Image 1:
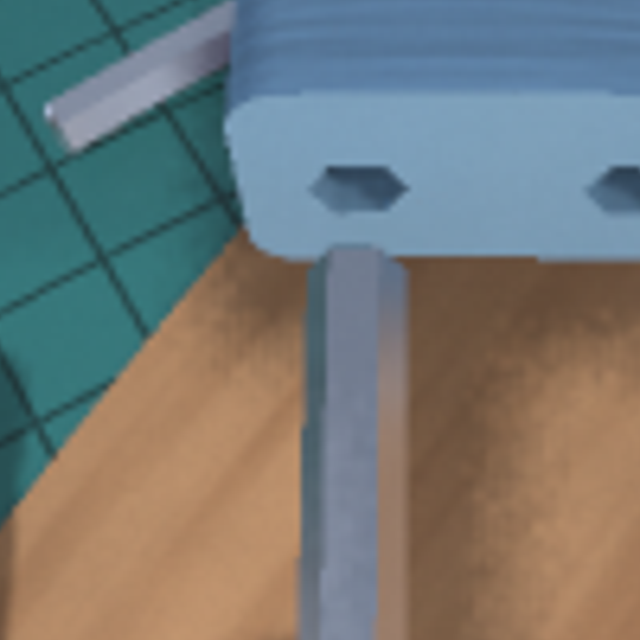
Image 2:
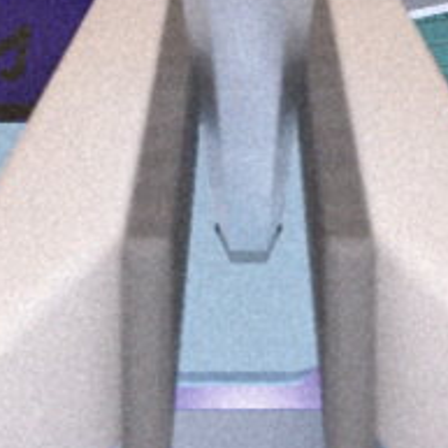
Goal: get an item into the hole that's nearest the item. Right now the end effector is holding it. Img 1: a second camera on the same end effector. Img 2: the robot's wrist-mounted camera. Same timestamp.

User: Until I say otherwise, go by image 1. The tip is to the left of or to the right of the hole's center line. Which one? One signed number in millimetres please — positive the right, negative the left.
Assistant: 0.0
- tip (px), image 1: (356, 264)
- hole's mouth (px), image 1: (358, 189)
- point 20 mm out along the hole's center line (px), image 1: (353, 427)
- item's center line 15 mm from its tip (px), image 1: (353, 449)
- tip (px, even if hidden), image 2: (248, 216)
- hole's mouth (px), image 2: (248, 227)
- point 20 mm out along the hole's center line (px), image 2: (248, 191)
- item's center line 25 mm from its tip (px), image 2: (248, 163)
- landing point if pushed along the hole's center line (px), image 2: (248, 227)
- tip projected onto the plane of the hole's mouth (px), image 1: (357, 189)
